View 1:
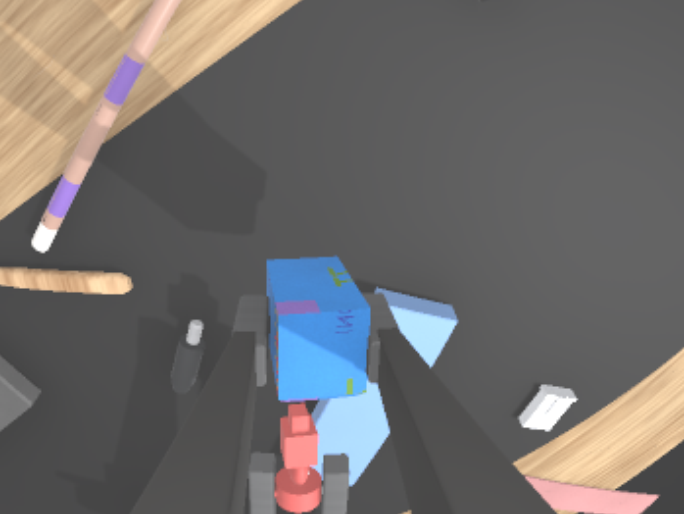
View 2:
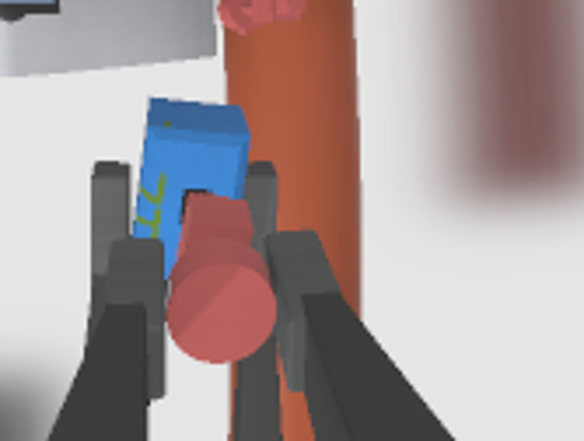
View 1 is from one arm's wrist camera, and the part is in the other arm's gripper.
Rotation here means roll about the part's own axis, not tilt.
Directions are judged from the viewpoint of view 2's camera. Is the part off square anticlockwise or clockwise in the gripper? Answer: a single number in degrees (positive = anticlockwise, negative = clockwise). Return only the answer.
-12
